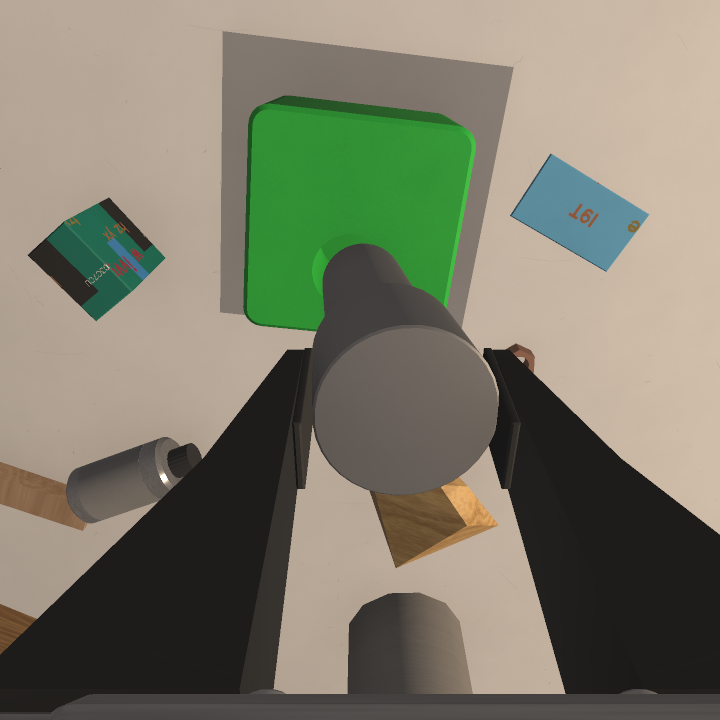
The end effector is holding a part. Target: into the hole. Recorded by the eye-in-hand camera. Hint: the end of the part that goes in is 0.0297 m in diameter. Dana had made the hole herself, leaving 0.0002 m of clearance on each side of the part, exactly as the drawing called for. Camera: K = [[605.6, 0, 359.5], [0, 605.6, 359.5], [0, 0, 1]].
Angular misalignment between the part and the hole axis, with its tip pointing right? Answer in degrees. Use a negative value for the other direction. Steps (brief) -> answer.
Tip at (362, 282)
50 mm back along its center line: (376, 323)
If it were straight, that would be at (362, 337)
The difference has a component of 12.9 px right
At about 3.39 px/mm, that's 12.9 / 3.39 = 3.8 mm
Its back end leans asin(3.8 / 50) = 4° that way, so its tip points left
Answer: -4
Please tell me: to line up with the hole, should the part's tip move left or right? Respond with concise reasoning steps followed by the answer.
Tip at (362, 282), hole at (350, 272)
Gap along the axis ≈ 11.7 mm
Pushed straight in, it lands at (362, 272)
Its miss has a component of 11.3 px right
Scale that way ≈ 2.58 px/mm
Offset = 11.3 / 2.58 = 4.4 mm
Answer: left
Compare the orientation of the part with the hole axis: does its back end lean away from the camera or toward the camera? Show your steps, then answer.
Tip at (362, 282)
50 mm back along its center line: (376, 323)
If it were straight, that would be at (362, 337)
The difference has a component of 13.6 px toward the camera
At about 3.12 px/mm, that's 13.6 / 3.12 = 4.4 mm
Its back end leans asin(4.4 / 50) = 5° that way, so its tip points away from the camera
Answer: toward
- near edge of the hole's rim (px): (351, 234)
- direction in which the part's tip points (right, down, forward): [-0.08, -0.36, 0.93]
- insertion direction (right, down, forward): [0.00, -0.44, 0.90]
